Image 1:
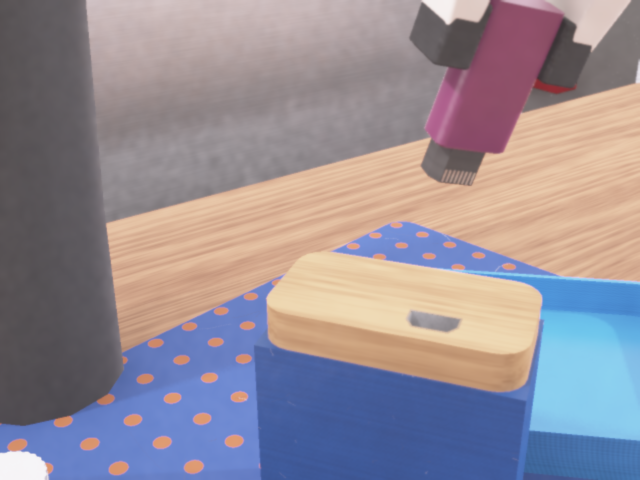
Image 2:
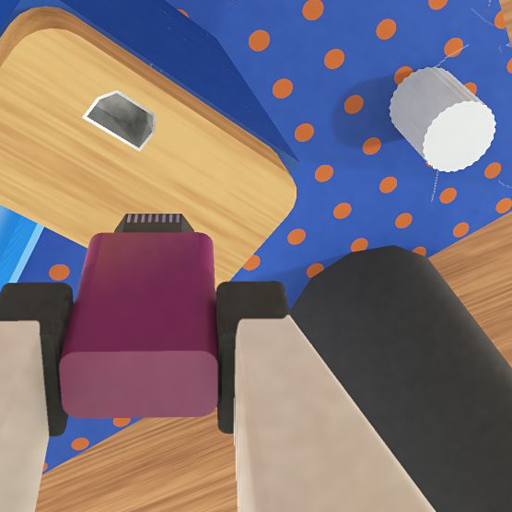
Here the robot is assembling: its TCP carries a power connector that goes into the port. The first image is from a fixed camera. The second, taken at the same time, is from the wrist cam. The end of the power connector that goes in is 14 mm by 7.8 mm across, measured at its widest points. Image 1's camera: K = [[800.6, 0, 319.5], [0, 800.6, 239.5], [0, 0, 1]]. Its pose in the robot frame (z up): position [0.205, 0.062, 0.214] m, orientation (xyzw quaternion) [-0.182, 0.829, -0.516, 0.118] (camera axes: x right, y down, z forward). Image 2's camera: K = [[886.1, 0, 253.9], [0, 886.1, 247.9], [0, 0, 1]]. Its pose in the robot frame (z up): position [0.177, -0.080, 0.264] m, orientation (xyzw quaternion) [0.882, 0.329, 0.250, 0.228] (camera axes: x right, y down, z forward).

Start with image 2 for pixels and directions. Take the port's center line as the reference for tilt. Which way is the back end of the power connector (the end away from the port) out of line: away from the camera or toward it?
Toward it
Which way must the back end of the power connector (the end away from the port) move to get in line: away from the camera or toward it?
Away from the camera
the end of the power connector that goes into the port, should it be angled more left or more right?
left
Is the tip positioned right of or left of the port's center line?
left
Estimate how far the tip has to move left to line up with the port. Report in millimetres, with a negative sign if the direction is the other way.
-2
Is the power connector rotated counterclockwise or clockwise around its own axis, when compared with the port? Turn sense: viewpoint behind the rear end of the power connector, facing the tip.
counterclockwise
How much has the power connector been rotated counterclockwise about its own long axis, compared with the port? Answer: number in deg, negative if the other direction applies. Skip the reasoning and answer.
38
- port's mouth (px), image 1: [432, 321]
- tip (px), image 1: [449, 177]
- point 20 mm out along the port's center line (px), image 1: [436, 259]
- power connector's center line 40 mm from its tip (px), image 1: [509, 30]
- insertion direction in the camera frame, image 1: [0.01, 0.90, 0.44]
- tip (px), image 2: [154, 233]
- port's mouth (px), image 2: [124, 118]
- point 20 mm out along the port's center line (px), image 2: [142, 164]
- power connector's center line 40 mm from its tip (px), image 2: [142, 354]
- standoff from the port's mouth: 43 mm
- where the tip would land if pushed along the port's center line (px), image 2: [113, 122]
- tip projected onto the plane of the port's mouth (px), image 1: [439, 319]
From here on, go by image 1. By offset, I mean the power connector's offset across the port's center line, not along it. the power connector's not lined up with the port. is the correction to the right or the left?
to the left
